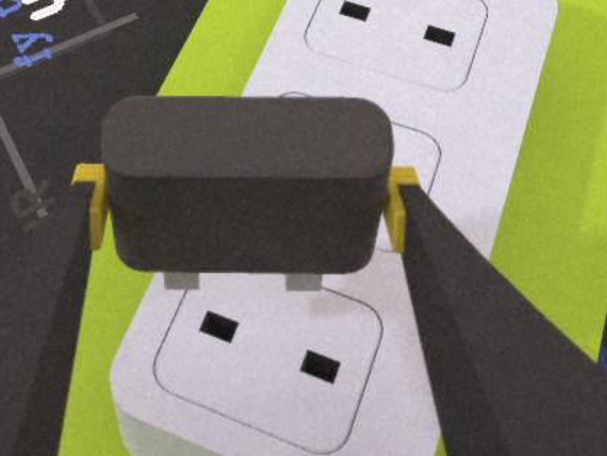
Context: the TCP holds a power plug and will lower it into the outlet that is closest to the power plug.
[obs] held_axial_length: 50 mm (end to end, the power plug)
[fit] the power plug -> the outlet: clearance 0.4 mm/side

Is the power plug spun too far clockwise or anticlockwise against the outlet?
anticlockwise

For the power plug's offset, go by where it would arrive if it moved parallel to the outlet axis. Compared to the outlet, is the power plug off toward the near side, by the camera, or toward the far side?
Toward the near side, 1.8 mm.

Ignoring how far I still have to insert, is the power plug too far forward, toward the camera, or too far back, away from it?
It's too far forward.

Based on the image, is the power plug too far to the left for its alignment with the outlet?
Yes
